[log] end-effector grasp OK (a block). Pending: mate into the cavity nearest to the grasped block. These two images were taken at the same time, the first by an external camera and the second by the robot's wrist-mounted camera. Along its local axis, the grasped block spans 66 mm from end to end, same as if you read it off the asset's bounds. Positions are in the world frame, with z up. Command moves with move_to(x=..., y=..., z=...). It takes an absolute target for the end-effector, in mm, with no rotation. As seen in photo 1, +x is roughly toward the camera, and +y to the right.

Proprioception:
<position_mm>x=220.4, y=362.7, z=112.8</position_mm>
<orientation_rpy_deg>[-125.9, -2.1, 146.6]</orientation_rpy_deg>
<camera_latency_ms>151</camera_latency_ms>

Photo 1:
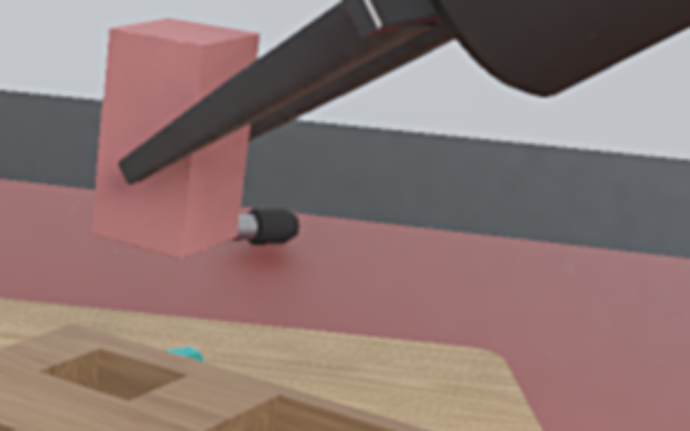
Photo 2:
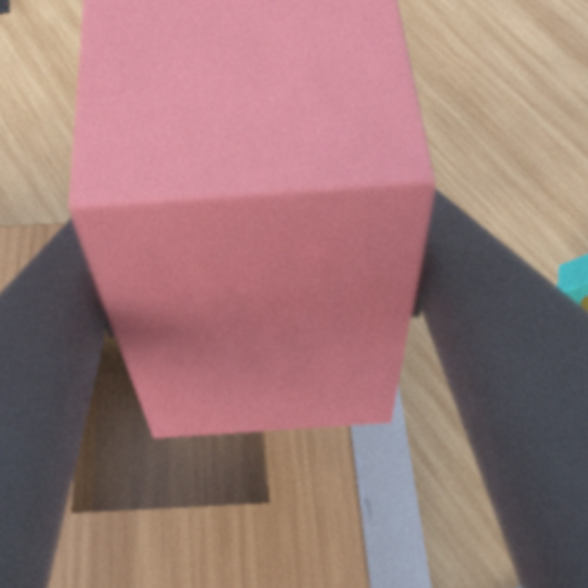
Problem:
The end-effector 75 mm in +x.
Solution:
move_to(x=295.4, y=362.7, z=112.8)
